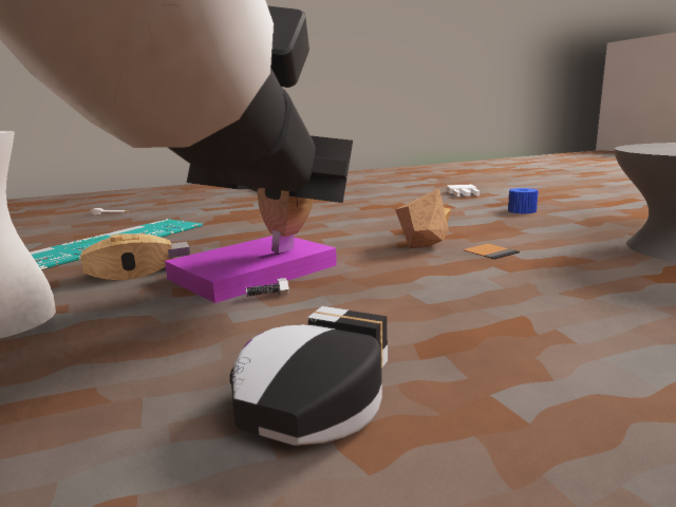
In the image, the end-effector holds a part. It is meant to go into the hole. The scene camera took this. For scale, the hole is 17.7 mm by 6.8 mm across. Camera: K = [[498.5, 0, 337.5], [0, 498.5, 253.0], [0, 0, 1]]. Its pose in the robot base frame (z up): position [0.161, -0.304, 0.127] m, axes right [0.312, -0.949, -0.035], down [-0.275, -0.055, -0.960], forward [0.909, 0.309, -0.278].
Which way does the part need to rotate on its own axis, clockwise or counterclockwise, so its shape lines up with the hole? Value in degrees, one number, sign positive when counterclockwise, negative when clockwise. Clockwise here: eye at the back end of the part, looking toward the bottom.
-16
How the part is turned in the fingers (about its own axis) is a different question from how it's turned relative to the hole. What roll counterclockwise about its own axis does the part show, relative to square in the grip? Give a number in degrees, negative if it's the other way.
-21
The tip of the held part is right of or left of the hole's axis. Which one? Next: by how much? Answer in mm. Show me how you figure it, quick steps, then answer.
Bottom at [282, 250], hole at [270, 254]
Gap along the axis ≈ 2.3 mm
Pushed straight in, it lands at [282, 253]
Its miss has a component of 12.4 px right
Scale that way ≈ 1.43 px/mm
Offset = 12.4 / 1.43 = 8.7 mm
=> right, 8.7 mm
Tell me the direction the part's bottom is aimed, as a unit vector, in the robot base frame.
[-0.04, 0.12, -0.99]
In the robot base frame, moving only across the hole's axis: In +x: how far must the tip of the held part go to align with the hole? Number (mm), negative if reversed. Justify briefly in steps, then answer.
Move right ≈ -8.6 mm, along [0.44, -0.90, 0.00]
Move away from the camera ≈ -0.9 mm, along [0.90, 0.44, 0.00]
x: -8.6 × 0.44 + -0.9 × 0.9 = -4.6 mm
=> -4.6
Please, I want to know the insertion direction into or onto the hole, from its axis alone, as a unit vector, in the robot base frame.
[0.00, 0.00, -1.00]
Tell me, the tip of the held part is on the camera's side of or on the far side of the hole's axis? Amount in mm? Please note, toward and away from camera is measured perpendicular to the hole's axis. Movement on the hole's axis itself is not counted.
Hard to tell from this view: somewhere between 6.0 mm to the camera's side and 6.0 mm to the far side. A closer look or another angle would help.
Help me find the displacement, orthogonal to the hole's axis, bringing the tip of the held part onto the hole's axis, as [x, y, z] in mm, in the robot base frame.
[-4.6, 7.4, 0.0]
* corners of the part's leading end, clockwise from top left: [272, 251], [286, 247], [293, 249], [278, 253]
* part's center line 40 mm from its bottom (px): [286, 194]
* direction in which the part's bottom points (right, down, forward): [-0.10, 0.96, 0.28]
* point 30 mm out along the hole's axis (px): [267, 212]
